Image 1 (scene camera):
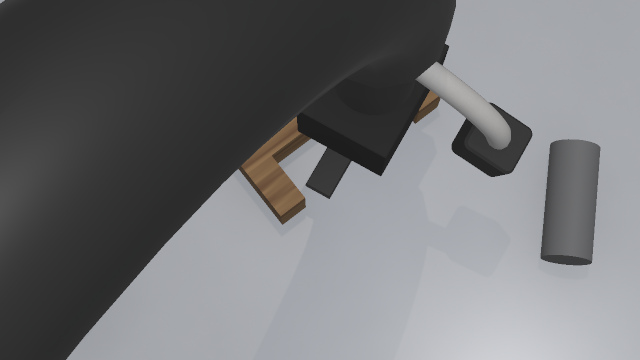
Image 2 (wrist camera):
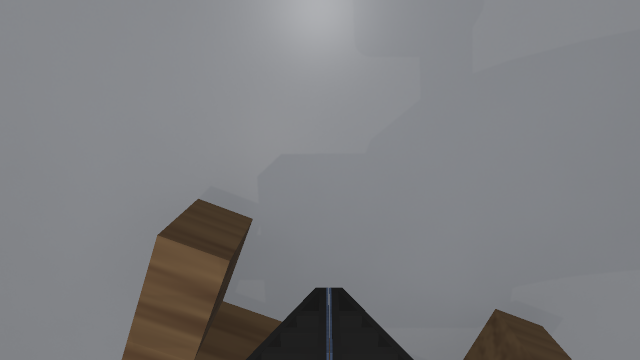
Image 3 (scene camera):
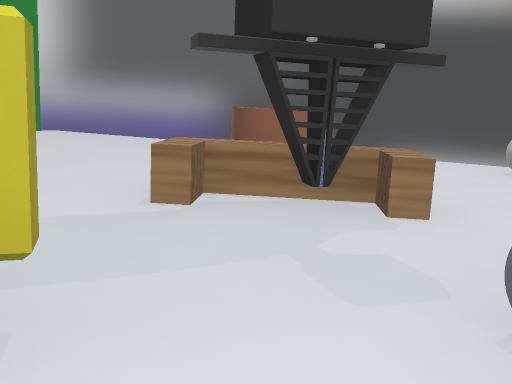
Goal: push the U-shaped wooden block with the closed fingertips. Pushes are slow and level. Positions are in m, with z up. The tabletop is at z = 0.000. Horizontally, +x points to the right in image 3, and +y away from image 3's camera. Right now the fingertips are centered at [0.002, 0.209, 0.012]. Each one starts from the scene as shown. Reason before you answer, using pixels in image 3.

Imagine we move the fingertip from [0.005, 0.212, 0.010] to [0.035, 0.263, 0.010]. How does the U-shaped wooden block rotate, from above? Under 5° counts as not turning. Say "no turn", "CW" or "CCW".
Center of mass: [289, 171]
Path: [319, 186] to [358, 175]
Looking along the push, its line passes 0.023 m right of the center of mass.
Pushing on the right turns it counterclockwise.
Answer: CCW

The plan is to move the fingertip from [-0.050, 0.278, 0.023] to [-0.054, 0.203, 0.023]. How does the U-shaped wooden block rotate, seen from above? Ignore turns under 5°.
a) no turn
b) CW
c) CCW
Center of mass: [289, 171]
Path: [224, 147] to [205, 159]
Looking along the push, its line passes 0.043 m right of the center of mass.
Pushing on the right turns it counterclockwise.
Answer: c

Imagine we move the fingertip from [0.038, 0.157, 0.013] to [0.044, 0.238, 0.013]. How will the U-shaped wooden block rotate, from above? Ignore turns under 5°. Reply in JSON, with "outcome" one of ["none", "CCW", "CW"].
Center of mass: [289, 171]
Path: [416, 207] to [382, 179]
Looking along the push, its line passes 0.053 m right of the center of mass.
Pushing on the right turns it counterclockwise.
Answer: {"outcome": "CCW"}

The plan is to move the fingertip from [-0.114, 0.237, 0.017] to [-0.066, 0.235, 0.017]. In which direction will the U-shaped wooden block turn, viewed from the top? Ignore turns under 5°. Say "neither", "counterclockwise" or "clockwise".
Center of mass: [289, 171]
Path: [105, 157] to [189, 162]
Looking along the push, its line passes 0.001 m right of the center of mass.
That leaves almost no lever to turn it.
Answer: neither

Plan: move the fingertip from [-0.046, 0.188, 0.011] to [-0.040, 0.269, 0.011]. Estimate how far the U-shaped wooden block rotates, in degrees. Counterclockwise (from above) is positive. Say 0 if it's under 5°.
Center of mass: [289, 171]
Path: [218, 188] to [238, 167]
Looking along the push, its line passes 0.033 m left of the center of mass.
Pushing on the left turns it clockwise.
Answer: -29

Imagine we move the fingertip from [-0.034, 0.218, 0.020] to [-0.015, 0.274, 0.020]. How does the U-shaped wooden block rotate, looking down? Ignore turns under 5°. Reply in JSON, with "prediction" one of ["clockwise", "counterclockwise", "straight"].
Center of mass: [289, 171]
Path: [245, 163] to [277, 154]
Looking along the push, its line passes 0.019 m left of the center of mass.
Pushing on the left turns it clockwise.
Answer: {"prediction": "clockwise"}

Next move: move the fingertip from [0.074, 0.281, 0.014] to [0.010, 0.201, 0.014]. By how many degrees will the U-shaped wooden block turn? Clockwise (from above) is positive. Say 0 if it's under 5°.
Center of mass: [289, 171]
Path: [411, 169] to [332, 184]
Looking along the push, its line passes 0.035 m left of the center of mass.
Pushing on the left turns it clockwise.
Answer: 41
